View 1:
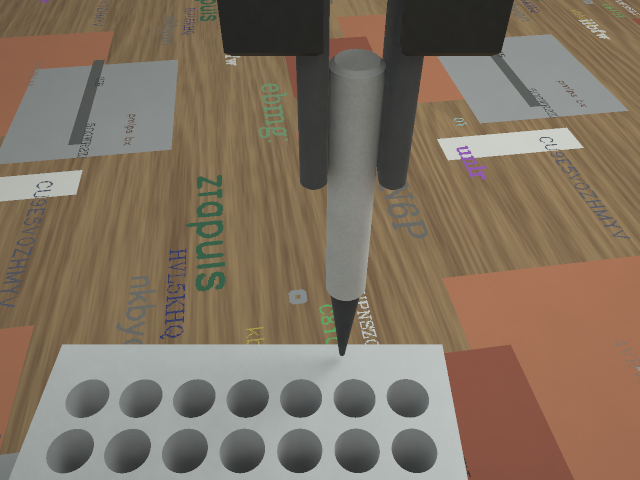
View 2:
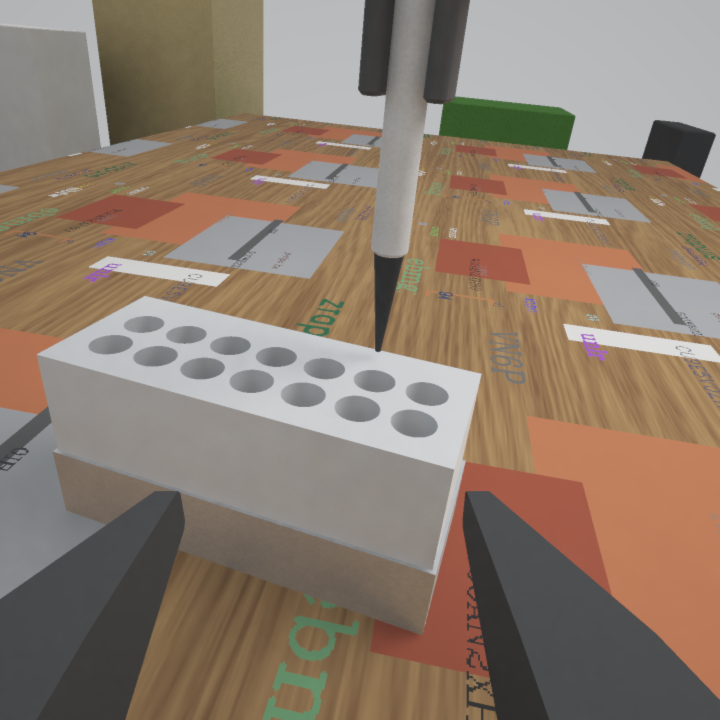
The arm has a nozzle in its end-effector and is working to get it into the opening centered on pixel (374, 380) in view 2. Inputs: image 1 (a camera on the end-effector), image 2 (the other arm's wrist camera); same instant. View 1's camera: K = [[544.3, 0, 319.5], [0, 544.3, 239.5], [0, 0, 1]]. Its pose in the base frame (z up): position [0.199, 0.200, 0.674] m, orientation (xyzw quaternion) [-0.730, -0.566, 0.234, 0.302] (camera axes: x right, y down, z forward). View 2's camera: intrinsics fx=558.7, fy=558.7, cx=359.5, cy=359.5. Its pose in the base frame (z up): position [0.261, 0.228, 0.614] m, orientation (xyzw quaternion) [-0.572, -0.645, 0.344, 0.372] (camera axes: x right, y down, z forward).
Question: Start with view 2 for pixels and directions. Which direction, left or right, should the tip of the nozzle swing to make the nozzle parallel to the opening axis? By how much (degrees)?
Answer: 0.1 degrees left
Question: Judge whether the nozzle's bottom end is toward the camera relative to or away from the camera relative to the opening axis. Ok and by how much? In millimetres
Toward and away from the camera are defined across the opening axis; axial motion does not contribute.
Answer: 13.6 mm away
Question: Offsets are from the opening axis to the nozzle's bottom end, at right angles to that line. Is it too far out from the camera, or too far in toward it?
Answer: Too far out from the camera, 13.6 mm.
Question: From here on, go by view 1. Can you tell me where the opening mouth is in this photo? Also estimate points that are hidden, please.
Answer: (354,397)
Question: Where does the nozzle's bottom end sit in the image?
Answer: (342,353)
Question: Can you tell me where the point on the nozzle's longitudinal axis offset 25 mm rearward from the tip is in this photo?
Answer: (344,301)
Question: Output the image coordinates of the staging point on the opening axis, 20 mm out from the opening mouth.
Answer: (357,359)
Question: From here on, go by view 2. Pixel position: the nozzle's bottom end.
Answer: (377,350)
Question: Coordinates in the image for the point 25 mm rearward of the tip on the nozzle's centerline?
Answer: (386,272)
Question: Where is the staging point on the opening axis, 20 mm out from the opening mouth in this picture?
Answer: (381,316)
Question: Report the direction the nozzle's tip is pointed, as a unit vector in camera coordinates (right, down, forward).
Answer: [-0.08, 0.87, 0.49]
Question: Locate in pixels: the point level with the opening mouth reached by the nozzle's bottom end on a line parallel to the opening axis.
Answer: (377,357)
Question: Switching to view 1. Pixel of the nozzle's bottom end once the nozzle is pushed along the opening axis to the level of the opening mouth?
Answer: (341,358)
